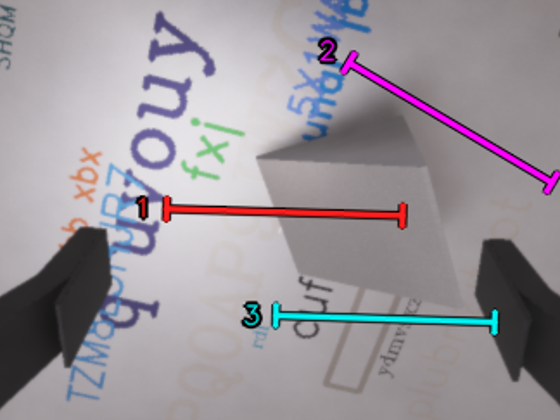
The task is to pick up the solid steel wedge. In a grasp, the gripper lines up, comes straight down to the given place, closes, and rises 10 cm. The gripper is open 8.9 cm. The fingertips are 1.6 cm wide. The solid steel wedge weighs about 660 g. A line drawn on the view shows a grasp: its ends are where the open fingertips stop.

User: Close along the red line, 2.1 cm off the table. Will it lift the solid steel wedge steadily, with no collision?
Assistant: No.
